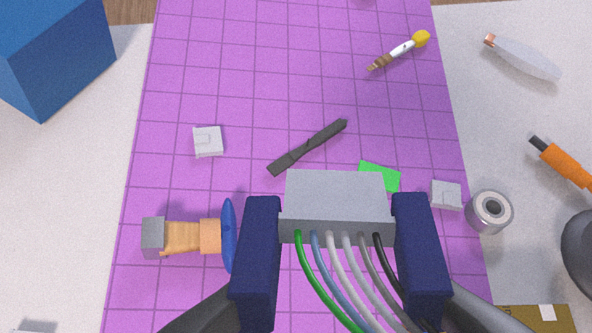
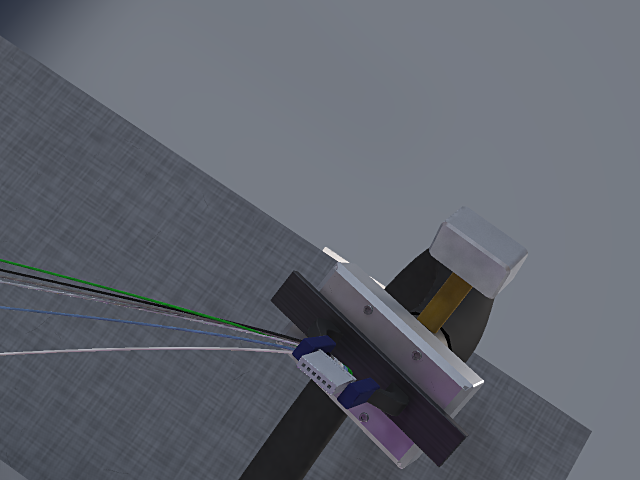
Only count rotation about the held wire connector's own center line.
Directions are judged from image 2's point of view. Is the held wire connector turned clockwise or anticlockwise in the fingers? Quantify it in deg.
5° anticlockwise

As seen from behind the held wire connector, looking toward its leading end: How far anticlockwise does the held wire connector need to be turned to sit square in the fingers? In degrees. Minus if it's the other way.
5

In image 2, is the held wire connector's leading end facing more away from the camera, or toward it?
toward
